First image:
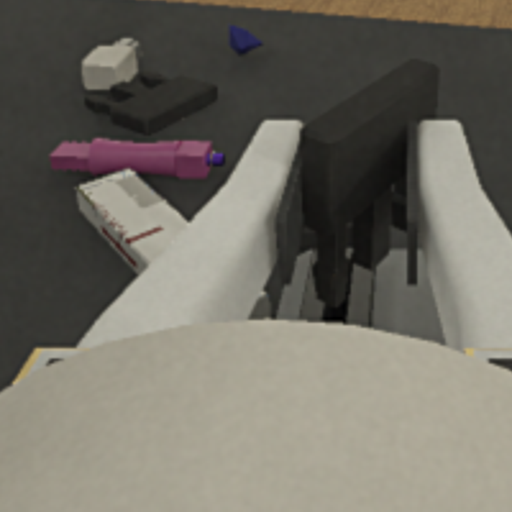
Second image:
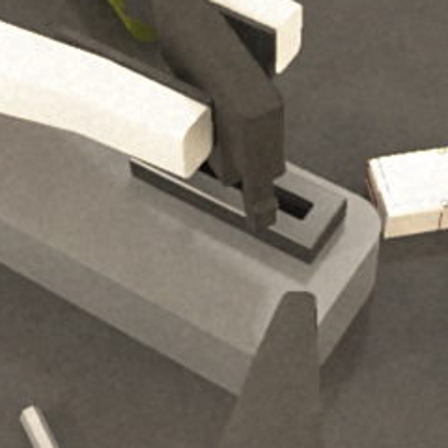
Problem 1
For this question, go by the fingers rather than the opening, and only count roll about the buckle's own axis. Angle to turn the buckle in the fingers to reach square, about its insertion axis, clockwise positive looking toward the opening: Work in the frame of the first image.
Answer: -30°
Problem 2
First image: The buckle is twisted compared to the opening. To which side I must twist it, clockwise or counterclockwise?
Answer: Counterclockwise
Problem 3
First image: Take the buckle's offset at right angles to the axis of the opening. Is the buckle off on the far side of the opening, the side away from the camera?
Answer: Yes
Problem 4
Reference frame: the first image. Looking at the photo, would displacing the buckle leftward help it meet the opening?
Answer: Yes
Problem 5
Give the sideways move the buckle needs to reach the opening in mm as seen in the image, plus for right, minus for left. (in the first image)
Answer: -8 mm
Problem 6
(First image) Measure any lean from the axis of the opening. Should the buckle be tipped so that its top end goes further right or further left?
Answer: left
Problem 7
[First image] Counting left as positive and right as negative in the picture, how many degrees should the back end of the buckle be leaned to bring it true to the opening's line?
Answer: 2°
